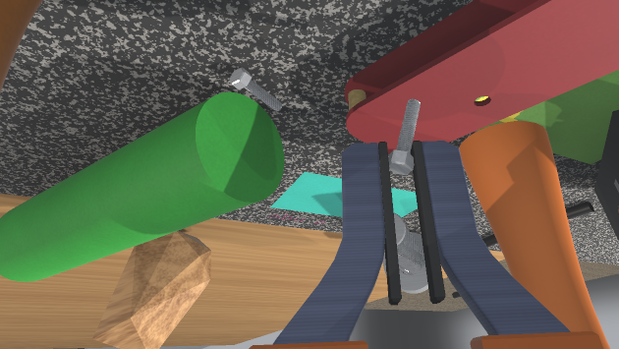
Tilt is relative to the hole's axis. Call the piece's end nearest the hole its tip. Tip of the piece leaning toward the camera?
No

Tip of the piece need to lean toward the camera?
Yes

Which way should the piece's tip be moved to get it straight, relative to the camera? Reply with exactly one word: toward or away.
toward

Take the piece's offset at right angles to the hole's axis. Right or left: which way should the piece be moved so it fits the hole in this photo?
right

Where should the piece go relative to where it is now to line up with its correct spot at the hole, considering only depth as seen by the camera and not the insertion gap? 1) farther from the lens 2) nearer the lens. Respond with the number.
1

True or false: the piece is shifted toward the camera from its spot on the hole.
True

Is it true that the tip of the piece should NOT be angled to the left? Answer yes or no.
no

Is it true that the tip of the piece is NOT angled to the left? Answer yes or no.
yes

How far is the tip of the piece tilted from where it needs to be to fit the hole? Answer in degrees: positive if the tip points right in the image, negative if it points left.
+17°
